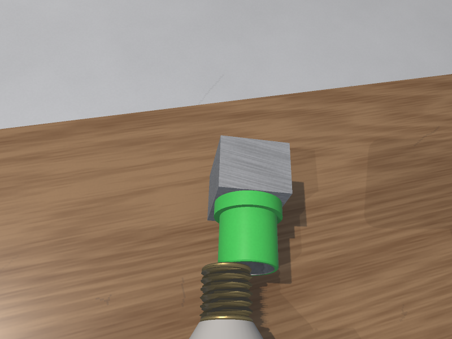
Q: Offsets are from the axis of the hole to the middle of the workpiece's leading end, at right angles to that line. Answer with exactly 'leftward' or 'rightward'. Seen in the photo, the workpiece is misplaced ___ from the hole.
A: leftward
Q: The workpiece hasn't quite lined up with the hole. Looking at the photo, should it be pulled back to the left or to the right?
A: It should be pulled back to the right.
